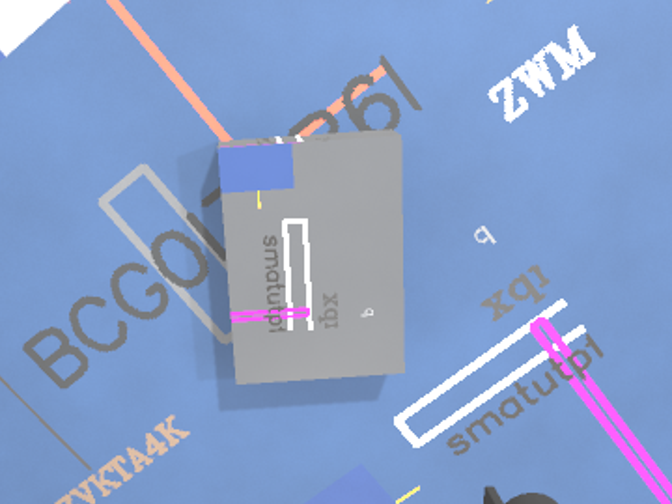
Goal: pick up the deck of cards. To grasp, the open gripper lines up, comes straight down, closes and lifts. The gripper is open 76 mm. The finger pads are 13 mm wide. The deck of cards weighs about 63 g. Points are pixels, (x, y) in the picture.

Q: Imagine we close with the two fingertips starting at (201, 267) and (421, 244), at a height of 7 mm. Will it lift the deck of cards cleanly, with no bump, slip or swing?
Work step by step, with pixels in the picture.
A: Way in: clear.
The fingers overlap it by 10 mm from their tips.
Width at the pads: 58 mm
Once gripped, the pads press on it head-on.
Weight: about 63 g
Center of mass: (312, 258), 1 mm horizontally from the middle of where it's gripped
The pads can hold that.
Answer: Yes.
